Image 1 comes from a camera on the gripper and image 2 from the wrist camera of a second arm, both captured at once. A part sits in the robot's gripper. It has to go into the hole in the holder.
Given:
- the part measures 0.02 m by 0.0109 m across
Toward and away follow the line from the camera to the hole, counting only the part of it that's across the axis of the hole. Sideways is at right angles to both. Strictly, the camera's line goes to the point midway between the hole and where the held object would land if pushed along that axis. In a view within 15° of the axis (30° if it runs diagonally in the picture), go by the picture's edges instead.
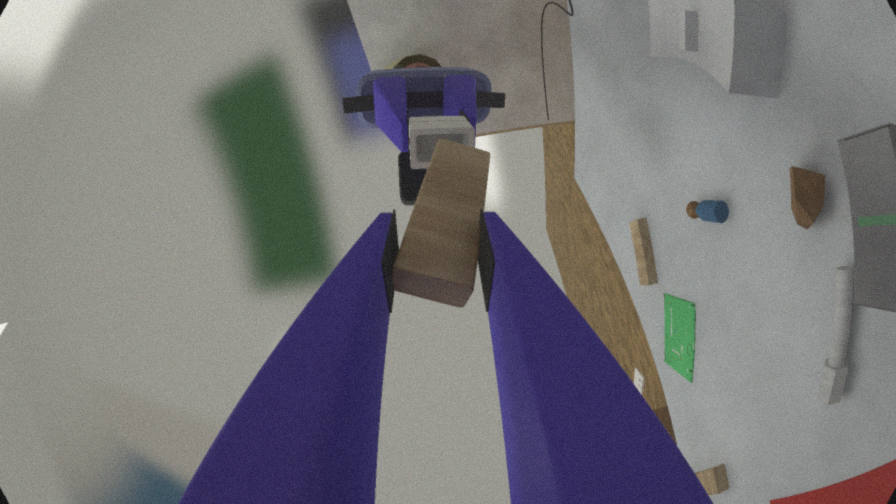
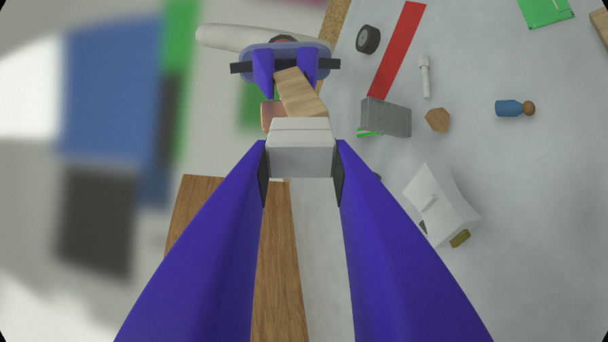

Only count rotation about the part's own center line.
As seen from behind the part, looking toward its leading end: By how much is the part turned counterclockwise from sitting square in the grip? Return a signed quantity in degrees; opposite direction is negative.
-11

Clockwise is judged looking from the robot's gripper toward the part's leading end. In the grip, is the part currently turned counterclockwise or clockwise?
clockwise

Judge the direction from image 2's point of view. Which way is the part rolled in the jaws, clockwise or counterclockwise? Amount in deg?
counterclockwise, 11 degrees
